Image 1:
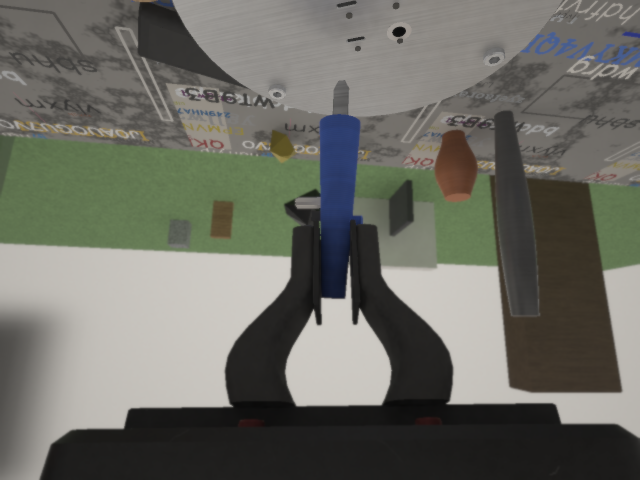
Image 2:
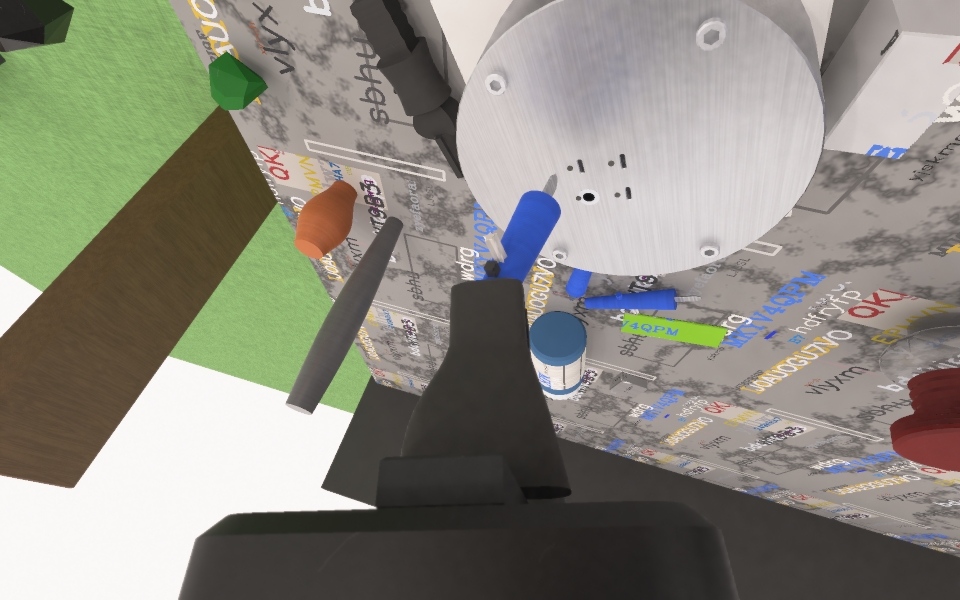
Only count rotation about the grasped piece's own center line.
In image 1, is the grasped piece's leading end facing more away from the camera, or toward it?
Away

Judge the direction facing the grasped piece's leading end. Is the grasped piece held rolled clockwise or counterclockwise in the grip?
Clockwise

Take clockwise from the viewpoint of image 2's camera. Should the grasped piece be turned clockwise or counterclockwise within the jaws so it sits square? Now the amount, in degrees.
15° clockwise

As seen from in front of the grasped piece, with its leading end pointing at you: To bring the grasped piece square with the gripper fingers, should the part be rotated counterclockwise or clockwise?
Counterclockwise
